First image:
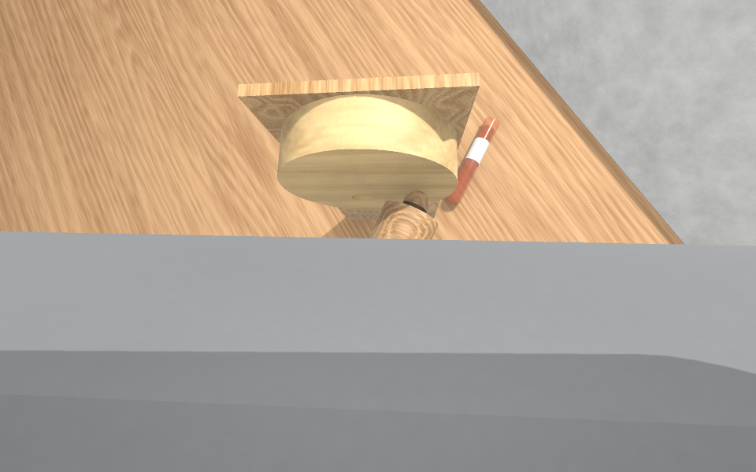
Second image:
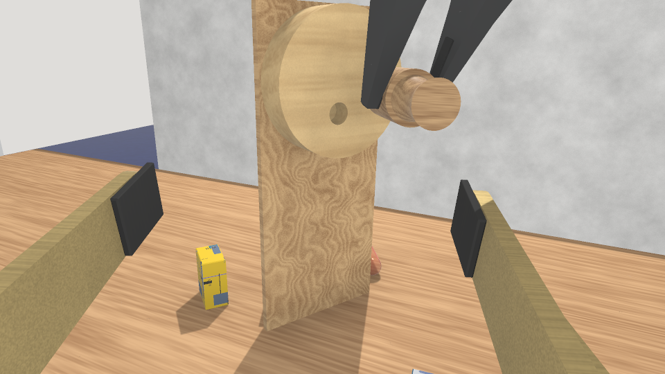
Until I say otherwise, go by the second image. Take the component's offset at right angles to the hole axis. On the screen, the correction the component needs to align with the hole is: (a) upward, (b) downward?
(b) downward

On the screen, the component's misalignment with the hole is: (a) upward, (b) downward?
(a) upward

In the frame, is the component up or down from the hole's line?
It's up from the line in the frame.

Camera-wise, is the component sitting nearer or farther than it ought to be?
farther

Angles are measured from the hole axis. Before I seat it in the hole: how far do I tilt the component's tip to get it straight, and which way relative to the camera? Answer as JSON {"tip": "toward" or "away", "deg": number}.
{"tip": "toward", "deg": 23.2}
